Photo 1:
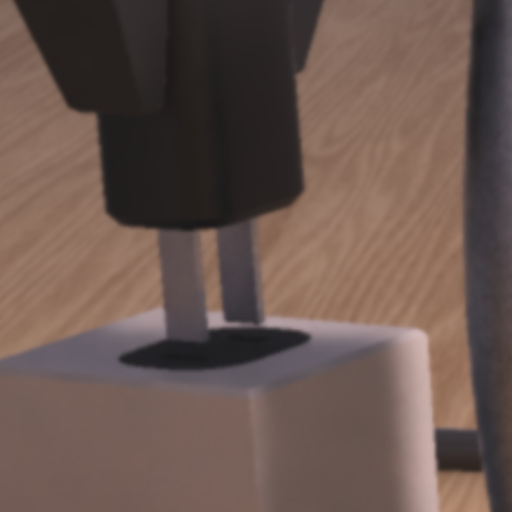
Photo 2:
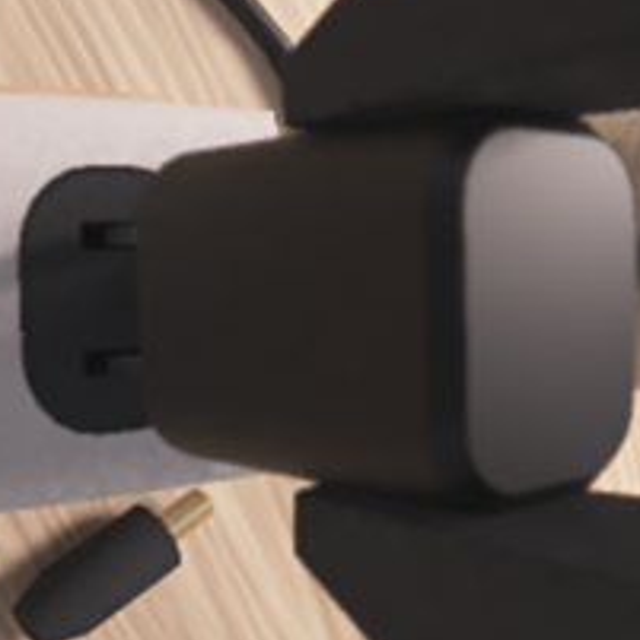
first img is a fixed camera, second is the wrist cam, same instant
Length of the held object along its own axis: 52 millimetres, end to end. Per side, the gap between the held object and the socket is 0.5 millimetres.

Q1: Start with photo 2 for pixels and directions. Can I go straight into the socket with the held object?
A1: Yes. It's lined up and straight, so slide it straight in.
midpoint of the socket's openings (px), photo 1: [215, 347]
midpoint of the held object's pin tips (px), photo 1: [216, 332]
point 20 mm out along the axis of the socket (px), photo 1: [203, 205]
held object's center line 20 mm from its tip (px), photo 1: [204, 190]
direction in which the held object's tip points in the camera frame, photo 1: [0.07, 0.96, 0.26]
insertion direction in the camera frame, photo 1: [0.06, 0.96, 0.26]
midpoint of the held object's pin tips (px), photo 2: [132, 299]
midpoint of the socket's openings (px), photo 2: [117, 299]
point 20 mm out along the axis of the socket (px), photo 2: [235, 300]
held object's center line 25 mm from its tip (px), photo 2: [293, 303]
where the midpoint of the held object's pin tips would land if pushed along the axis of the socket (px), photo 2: [121, 299]
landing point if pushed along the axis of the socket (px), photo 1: [217, 347]
